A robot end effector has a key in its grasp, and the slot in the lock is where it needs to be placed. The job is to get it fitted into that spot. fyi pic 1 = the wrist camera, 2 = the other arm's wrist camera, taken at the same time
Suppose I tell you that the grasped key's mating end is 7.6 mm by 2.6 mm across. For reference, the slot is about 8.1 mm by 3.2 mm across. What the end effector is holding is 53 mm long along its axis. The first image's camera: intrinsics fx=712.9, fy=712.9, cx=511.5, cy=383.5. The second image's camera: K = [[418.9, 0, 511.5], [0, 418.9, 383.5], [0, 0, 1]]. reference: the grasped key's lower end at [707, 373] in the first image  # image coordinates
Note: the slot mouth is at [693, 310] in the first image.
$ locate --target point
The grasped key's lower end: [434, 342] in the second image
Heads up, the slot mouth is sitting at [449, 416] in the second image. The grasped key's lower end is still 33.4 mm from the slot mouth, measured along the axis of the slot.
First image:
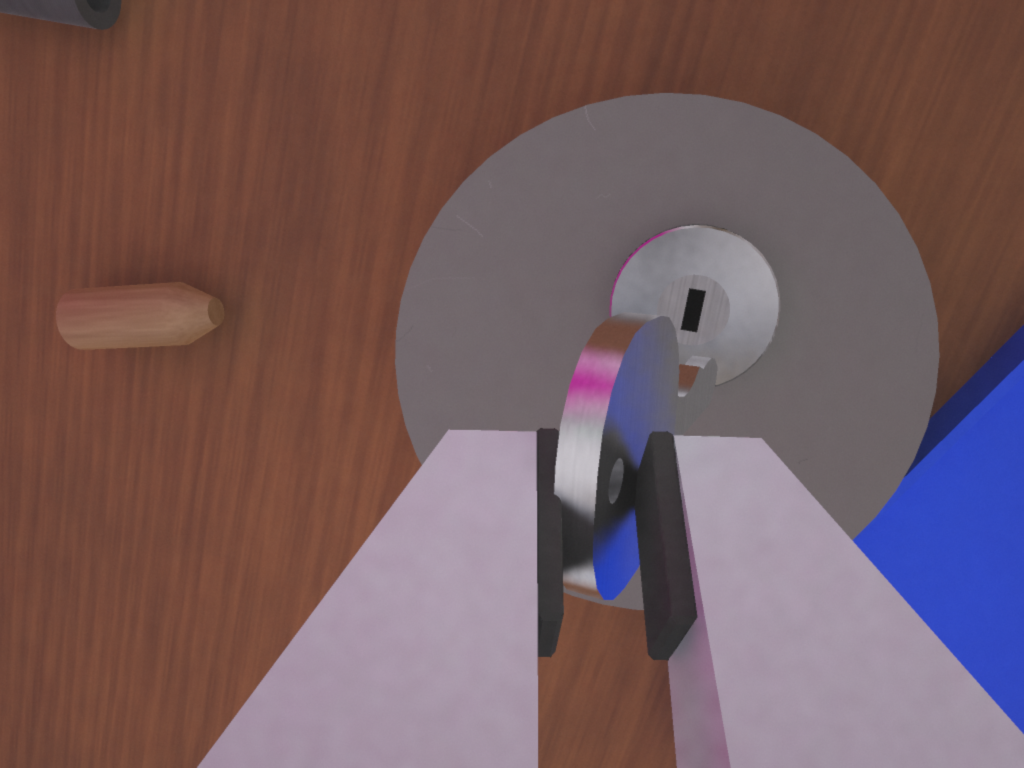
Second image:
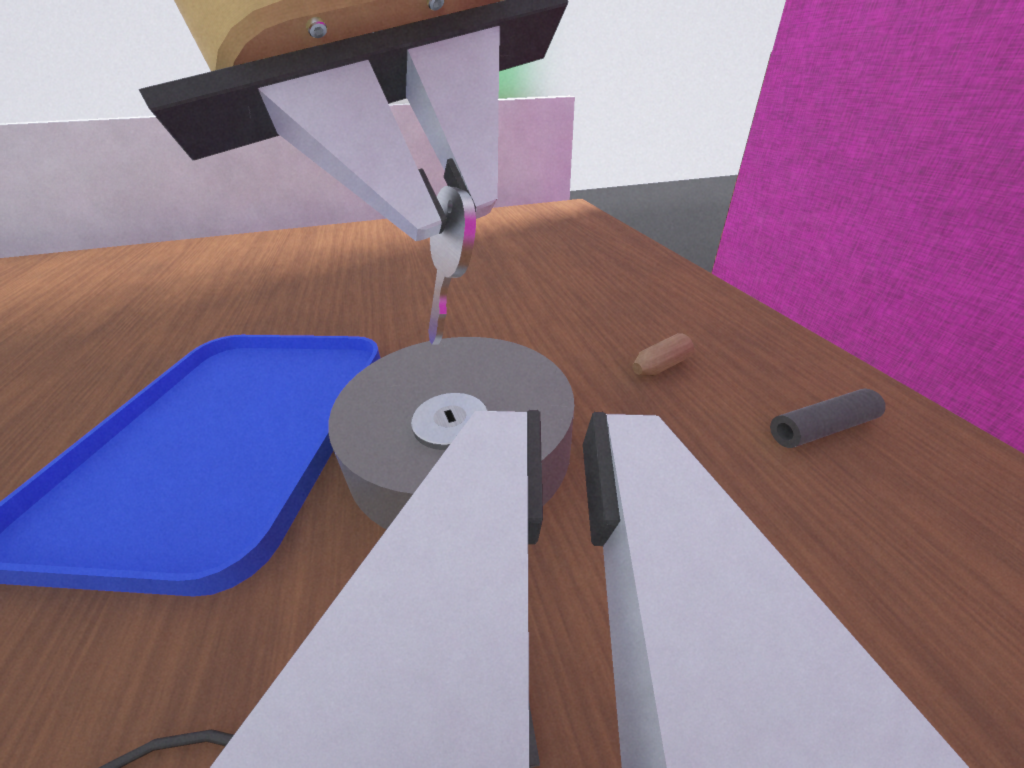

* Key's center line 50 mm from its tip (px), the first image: [589, 483]
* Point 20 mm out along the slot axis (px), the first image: [700, 330]
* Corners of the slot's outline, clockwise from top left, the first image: [689, 288], [706, 290], [697, 332], [680, 329]
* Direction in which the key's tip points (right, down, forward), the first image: [0.44, -0.20, 0.87]
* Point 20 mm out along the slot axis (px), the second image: [443, 376]
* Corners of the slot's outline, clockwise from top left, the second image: [443, 411], [450, 409], [456, 421], [448, 423]
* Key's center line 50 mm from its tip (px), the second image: [456, 200]
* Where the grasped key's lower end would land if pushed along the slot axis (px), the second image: [445, 411]
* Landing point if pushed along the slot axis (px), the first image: [694, 330]
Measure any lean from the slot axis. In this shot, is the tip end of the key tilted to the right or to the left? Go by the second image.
It's tilted to the left.
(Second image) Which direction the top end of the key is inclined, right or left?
It is inclined to the right.
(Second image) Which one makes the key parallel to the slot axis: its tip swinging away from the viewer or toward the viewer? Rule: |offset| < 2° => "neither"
Away
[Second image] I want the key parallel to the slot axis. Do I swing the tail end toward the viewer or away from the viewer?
Toward
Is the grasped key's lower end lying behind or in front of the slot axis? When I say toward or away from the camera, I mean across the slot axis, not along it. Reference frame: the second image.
Behind
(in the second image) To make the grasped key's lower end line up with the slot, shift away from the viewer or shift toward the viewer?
Toward
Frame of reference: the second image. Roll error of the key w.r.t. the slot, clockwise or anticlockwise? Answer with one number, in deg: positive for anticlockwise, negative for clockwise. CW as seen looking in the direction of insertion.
6
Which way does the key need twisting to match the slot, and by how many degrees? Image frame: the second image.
Clockwise, 6°
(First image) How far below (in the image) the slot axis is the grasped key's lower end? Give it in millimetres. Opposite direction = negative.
4
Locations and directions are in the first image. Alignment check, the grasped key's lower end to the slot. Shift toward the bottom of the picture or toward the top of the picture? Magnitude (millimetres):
Up, 4 mm
